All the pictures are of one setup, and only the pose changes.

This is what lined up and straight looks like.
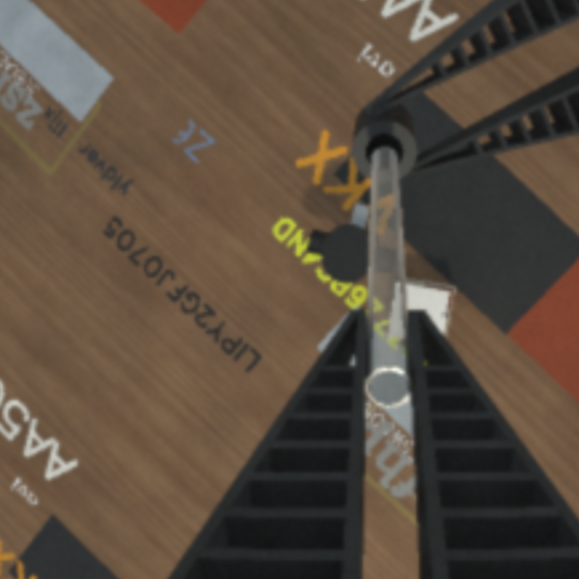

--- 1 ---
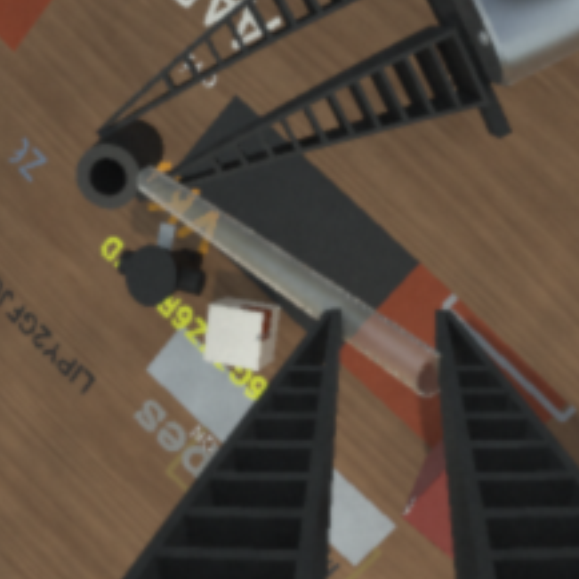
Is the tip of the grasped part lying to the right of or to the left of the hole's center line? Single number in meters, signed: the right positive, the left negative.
+0.0153
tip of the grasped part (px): [149, 180]
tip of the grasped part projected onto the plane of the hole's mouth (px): [152, 176]

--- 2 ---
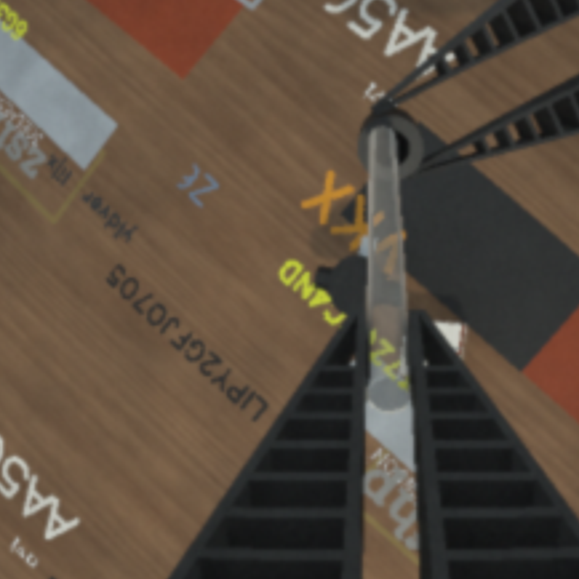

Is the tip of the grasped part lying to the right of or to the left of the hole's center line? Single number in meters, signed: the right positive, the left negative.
-0.0027

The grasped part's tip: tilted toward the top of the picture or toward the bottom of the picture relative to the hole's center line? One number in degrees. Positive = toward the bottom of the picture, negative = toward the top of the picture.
-11

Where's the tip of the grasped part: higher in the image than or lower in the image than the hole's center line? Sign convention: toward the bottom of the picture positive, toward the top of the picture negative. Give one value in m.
-0.0040
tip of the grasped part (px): [382, 138]
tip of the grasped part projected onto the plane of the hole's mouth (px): [382, 136]

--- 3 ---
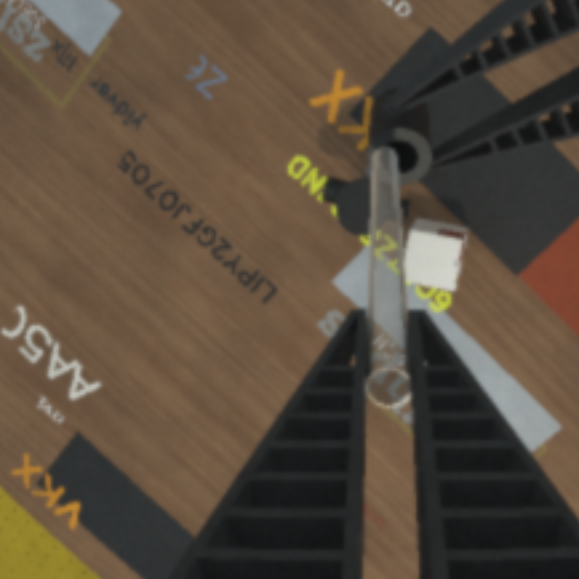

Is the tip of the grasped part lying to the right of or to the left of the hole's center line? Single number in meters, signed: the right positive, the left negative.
-0.0050

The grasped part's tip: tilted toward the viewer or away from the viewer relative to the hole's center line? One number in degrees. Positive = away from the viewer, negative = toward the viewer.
+12

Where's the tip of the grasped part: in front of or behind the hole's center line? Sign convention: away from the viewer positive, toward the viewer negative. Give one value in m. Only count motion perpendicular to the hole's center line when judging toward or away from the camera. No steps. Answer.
-0.0031
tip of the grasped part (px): [384, 159]
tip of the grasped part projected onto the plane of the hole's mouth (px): [384, 149]
